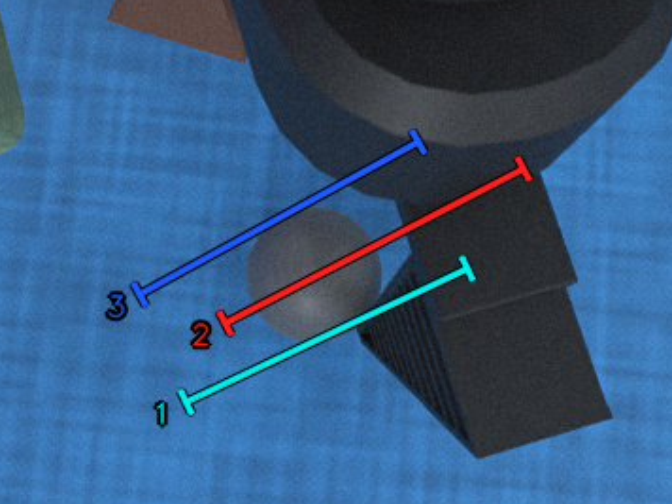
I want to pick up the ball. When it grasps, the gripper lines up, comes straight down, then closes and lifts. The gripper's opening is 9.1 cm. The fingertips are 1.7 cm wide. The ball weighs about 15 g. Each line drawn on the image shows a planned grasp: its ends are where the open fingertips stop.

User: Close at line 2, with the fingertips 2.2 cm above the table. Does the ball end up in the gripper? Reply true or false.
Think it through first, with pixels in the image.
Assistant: Open fingertips: (225, 323) and (523, 168)
Way in: clear.
The fingers overlap it by 1.4 cm from their tips.
Width at the pads: 3.4 cm
Once gripped, the pads press on it about 10° from head-on.
Weight: about 15 g
Center of mass: (314, 275), 0.1 cm horizontally from the middle of where it's gripped
The pads can hold that.
Answer: true
